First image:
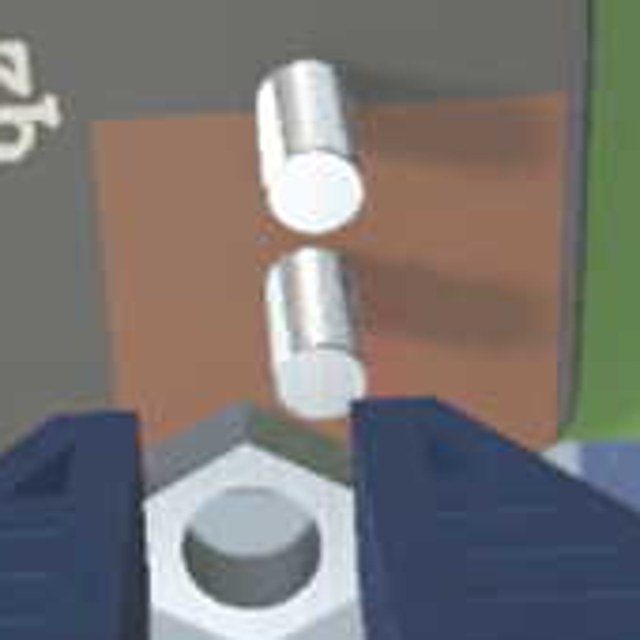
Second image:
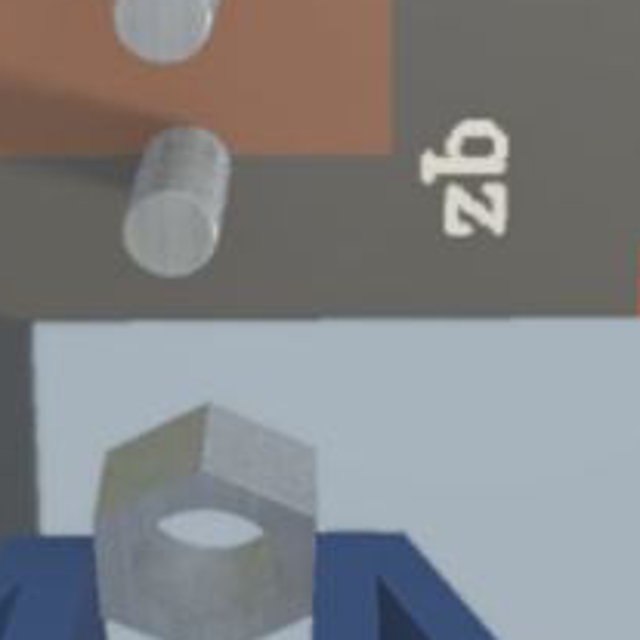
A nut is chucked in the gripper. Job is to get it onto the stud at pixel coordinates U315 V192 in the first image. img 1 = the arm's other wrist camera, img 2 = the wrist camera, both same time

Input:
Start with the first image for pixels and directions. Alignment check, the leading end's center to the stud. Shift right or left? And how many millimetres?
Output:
right, 5.0 mm
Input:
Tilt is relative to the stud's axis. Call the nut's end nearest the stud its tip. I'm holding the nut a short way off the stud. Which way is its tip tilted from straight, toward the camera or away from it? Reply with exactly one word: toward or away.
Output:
away
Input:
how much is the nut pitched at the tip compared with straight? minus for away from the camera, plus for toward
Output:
-9.0°
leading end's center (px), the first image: [248, 497]
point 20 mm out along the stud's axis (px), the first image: [337, 381]
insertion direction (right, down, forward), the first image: [0.03, -0.53, 0.85]
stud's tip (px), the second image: [169, 234]
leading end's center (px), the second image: [214, 493]
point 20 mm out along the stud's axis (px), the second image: [131, 386]
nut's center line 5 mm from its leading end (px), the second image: [206, 566]
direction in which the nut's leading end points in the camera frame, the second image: [-0.05, -0.47, 0.88]
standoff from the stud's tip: 30.0 mm
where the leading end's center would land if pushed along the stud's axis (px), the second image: [250, 239]
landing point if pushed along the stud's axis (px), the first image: [231, 192]
